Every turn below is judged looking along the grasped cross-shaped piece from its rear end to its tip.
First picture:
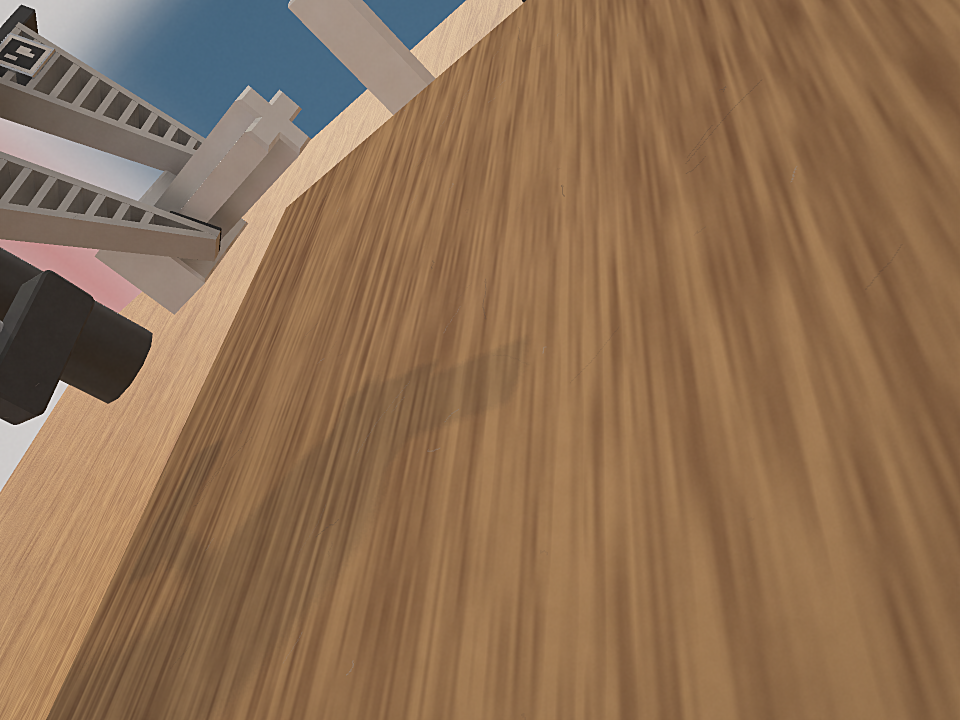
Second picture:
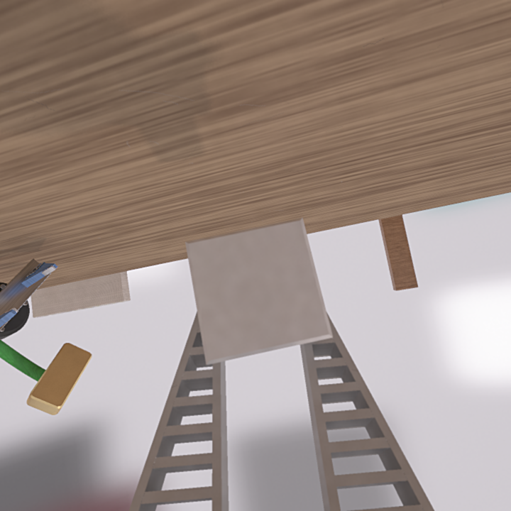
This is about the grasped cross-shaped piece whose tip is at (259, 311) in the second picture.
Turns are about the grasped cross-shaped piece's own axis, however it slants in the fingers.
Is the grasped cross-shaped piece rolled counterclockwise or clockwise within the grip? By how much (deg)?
7° counterclockwise
